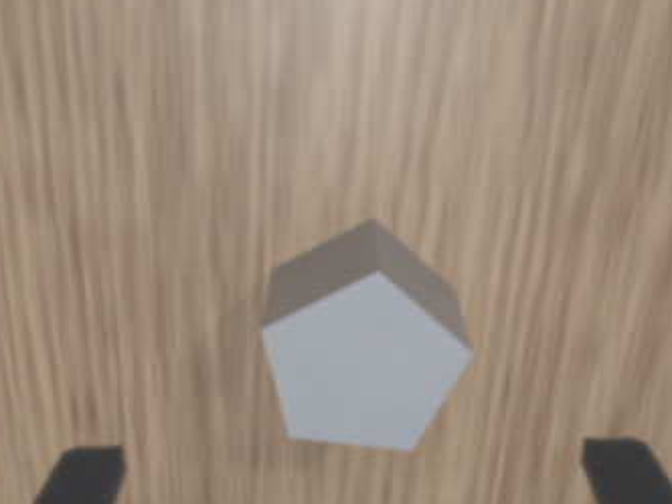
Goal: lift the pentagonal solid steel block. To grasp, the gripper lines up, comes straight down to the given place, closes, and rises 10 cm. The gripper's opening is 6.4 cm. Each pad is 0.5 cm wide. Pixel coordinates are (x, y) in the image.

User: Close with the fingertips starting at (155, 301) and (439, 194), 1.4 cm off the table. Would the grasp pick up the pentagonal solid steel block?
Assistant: No
